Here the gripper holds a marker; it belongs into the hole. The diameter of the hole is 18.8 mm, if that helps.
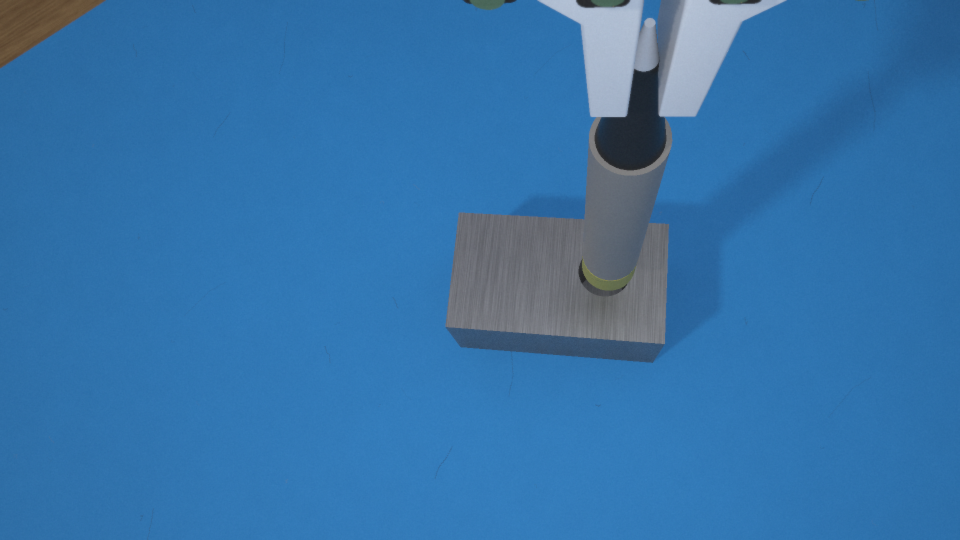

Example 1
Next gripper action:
Move the marker 1.0 mm left and 5.0 mm farther from the camera. Then guide it straight in.

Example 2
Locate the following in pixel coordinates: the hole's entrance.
[604, 271]

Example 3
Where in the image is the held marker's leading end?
[608, 266]

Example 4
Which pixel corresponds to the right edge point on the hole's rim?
[630, 275]

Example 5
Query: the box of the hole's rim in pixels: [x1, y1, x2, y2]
[578, 247, 630, 296]

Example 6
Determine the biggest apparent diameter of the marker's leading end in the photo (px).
47

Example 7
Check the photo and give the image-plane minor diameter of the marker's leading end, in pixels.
44

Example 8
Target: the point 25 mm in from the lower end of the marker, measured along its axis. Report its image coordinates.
[612, 241]

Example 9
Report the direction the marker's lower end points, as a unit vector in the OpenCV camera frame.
[0.12, 0.29, 0.95]

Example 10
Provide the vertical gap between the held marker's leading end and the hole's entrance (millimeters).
23.5

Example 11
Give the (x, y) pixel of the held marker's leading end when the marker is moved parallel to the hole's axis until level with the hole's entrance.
[605, 285]
